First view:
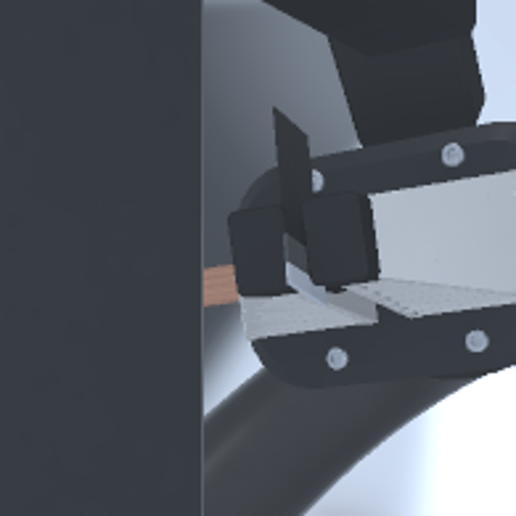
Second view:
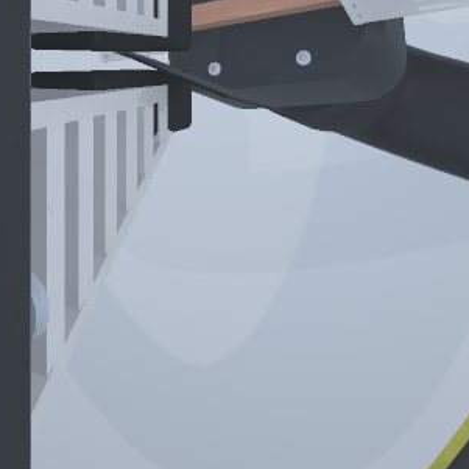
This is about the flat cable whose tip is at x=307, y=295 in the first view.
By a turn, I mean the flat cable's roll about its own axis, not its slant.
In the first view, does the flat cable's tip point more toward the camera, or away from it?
toward
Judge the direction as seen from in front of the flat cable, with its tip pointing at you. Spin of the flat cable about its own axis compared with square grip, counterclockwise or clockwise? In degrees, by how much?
counterclockwise, 14°
